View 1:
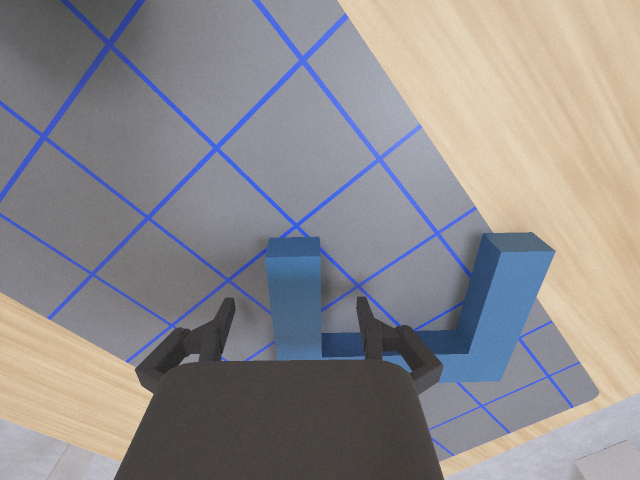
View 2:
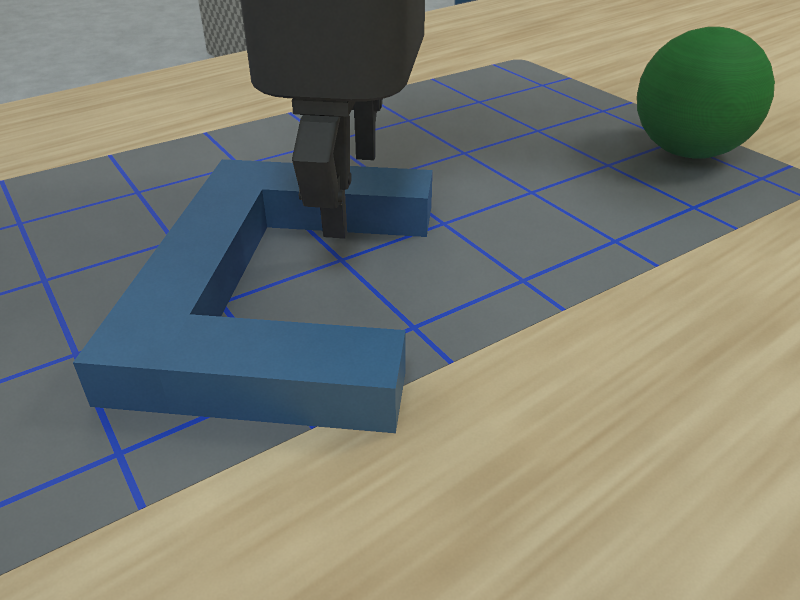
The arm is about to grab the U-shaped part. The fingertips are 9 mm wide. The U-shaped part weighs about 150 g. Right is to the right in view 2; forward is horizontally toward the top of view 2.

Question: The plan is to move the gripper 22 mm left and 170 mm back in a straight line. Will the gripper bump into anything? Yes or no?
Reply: Yes
